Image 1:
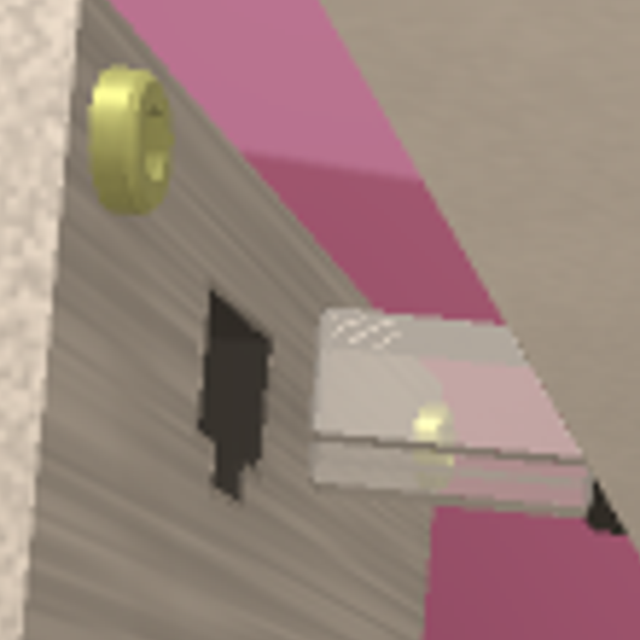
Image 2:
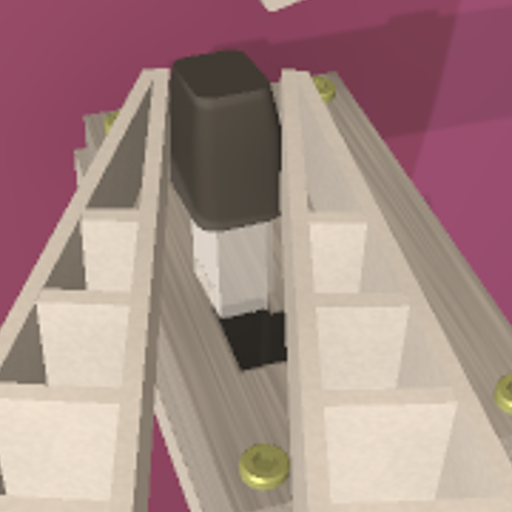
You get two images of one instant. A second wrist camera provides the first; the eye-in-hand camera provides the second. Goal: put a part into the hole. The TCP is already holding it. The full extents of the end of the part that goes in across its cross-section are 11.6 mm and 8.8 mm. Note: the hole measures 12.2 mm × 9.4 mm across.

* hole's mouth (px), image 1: [235, 384]
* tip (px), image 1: [320, 387]
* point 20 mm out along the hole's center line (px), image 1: [619, 407]
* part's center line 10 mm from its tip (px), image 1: [505, 406]
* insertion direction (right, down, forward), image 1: [-1.00, -0.06, 0.01]
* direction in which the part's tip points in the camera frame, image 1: [-0.98, -0.08, -0.16]
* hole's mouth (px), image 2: [252, 333]
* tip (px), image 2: [230, 291]
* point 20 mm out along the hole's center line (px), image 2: [255, 226]
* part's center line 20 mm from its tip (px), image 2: [224, 166]
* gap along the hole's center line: 3 mm
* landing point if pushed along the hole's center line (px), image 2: [230, 306]
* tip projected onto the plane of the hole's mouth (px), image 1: [265, 384]
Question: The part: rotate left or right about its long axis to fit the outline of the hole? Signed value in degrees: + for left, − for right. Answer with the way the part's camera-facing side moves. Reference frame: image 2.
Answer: 1
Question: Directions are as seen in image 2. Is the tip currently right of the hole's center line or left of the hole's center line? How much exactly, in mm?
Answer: left, 3 mm
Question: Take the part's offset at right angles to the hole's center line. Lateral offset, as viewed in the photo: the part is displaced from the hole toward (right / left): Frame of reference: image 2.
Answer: Left
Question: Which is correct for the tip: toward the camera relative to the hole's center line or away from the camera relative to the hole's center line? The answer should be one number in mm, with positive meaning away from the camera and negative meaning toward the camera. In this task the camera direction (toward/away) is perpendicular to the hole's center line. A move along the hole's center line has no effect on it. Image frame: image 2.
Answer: 5
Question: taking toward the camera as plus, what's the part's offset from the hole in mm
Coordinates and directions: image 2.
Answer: -5 mm
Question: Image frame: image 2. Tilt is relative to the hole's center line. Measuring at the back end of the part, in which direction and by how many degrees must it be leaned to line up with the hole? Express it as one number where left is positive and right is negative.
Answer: -3°
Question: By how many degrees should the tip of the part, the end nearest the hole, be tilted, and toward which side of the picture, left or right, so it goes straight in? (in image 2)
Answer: 3° to the left
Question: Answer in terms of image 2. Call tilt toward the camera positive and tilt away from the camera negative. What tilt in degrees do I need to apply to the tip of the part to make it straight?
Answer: -10°
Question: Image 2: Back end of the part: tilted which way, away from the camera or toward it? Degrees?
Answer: Away from the camera, 10°
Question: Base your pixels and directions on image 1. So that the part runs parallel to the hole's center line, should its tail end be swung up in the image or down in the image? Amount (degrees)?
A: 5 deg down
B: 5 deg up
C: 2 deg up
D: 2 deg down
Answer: C
